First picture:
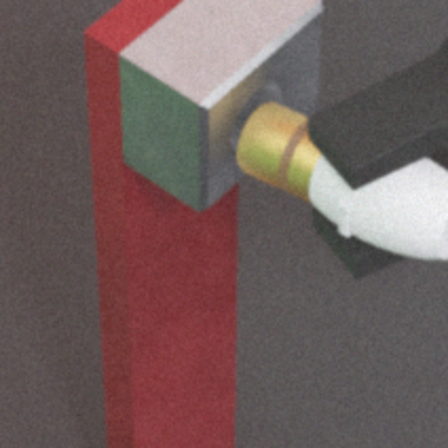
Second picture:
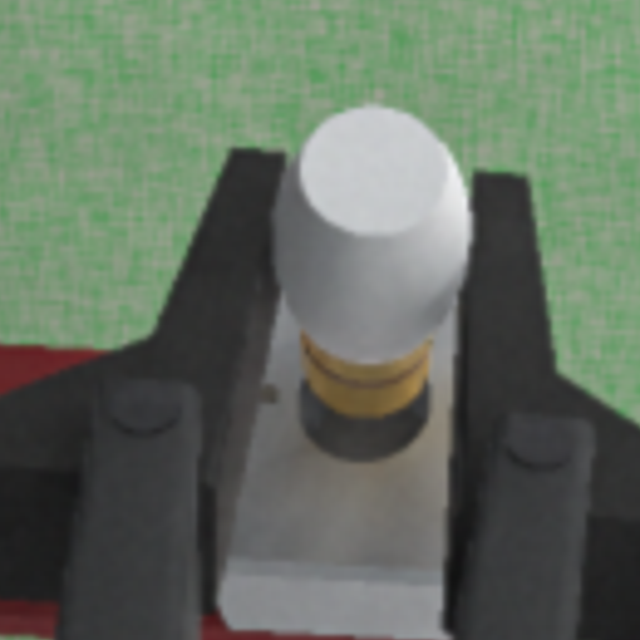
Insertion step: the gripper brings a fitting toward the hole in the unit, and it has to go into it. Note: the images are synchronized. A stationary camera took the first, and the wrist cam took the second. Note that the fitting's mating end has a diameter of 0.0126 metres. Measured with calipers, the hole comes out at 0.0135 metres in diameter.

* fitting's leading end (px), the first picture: [257, 136]
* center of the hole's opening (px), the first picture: [256, 117]
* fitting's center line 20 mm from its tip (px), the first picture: [358, 182]
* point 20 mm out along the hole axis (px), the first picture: [350, 176]
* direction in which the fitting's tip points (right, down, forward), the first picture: [-0.80, -0.33, 0.49]
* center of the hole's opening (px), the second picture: [364, 400]
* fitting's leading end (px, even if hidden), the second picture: [366, 359]
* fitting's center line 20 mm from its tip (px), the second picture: [370, 273]
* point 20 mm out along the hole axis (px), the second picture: [349, 300]
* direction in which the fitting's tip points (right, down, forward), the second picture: [-0.08, 0.43, 0.90]
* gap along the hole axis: 2.8 mm
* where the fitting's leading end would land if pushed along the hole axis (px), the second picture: [368, 372]
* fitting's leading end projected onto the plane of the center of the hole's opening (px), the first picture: [244, 128]

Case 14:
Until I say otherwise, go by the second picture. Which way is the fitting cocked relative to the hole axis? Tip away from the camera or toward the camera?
away

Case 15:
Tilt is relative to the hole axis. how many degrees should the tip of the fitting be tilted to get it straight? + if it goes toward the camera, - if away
+6°

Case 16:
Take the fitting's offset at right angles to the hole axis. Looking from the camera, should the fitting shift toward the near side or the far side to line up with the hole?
Near side

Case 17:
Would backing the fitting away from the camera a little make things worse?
Yes

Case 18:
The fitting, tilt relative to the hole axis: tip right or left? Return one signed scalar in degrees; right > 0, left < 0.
-4

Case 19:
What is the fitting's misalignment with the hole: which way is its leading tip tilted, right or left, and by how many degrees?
Left, 4 degrees

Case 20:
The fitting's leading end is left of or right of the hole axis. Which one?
right
